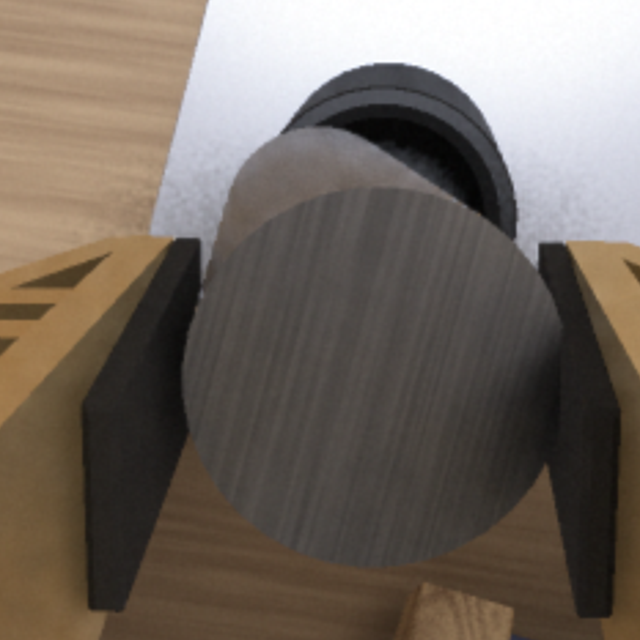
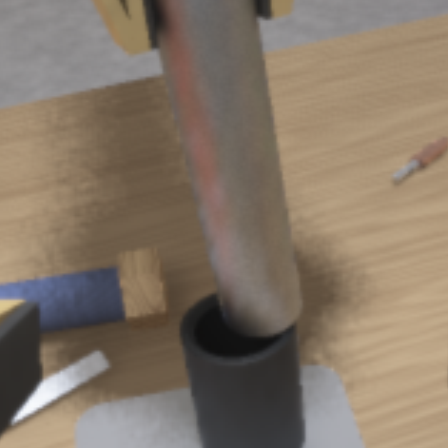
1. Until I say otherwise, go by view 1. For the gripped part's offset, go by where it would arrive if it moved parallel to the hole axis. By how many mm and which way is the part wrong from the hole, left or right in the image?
8.6 mm left

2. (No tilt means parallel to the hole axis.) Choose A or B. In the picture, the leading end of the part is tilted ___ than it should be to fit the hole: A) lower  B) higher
A

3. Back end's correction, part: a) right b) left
b

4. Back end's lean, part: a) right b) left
a
